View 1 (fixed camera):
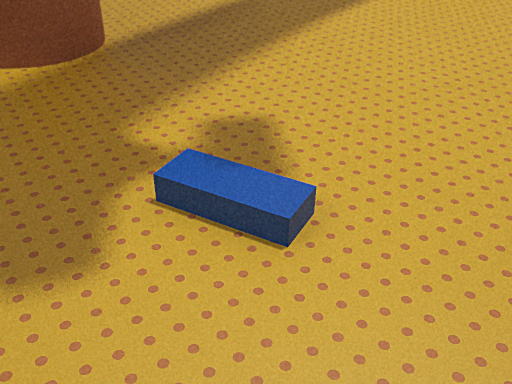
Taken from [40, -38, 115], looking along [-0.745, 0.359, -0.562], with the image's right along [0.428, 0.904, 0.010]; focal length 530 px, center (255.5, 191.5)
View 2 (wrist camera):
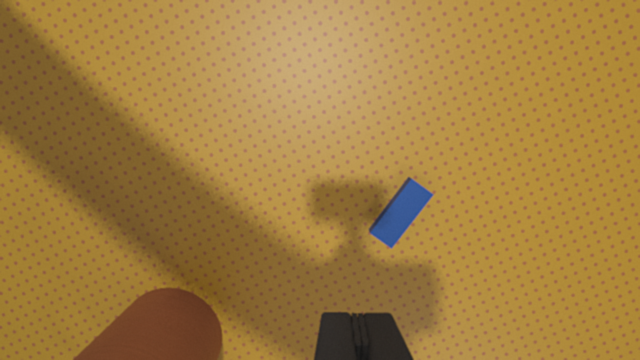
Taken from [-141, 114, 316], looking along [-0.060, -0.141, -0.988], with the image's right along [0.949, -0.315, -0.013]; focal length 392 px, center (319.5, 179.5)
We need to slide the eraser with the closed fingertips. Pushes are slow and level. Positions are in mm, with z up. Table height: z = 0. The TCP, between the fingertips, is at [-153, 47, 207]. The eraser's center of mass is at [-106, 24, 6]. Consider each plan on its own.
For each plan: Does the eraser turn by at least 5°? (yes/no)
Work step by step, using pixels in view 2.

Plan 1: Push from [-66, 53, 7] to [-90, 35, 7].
Center of mass: [400, 212]
Path: [438, 163] to [415, 193]
The line of the push goes through the center of mass.
That leaves almost no lever to turn it.
Answer: no

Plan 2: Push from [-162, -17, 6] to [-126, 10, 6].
Center of mass: [400, 212]
Path: [349, 278] to [382, 236]
The line of the push goes through the center of mass.
That leaves almost no lever to turn it.
Answer: no

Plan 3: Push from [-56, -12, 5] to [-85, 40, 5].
Center of mass: [400, 212]
Path: [471, 234] to [420, 185]
Looking along the push, its line passes 27 mm right of the center of mass.
Pushing on the right turns it counterclockwise.
Answer: yes

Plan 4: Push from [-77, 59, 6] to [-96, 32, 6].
Center of mass: [400, 212]
Path: [423, 160] to [409, 199]
Looking along the push, its line passes 3 mm left of the center of mass.
That leaves almost no lever to turn it.
Answer: no

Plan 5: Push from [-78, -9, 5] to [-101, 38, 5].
Center of mass: [400, 212]
Path: [444, 239] to [401, 194]
Looking along the push, its line passes 11 mm right of the center of mass.
Pushing on the right turns it counterclockwise.
Answer: yes

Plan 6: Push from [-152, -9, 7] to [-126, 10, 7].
Center of mass: [400, 212]
Path: [358, 267] to [382, 236]
The line of the push goes through the center of mass.
That leaves almost no lever to turn it.
Answer: no
